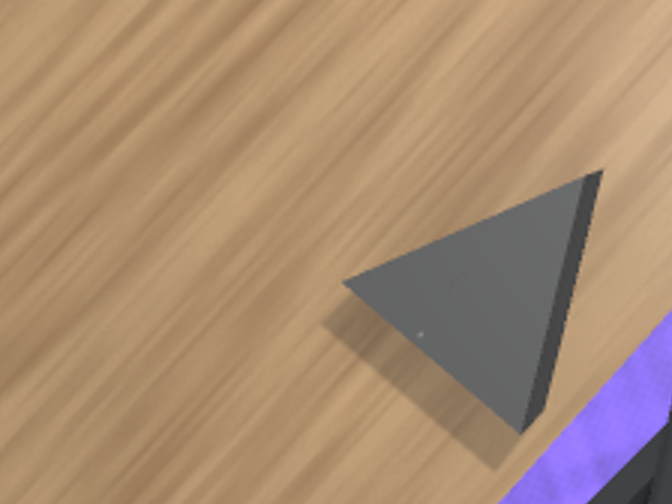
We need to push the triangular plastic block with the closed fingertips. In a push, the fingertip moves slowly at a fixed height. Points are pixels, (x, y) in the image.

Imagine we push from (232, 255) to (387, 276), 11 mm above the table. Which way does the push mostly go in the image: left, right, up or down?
right

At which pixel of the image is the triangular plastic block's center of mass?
(495, 289)

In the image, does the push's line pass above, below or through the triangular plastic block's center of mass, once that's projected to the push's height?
Through it

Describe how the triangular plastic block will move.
It slides along with almost no turn.
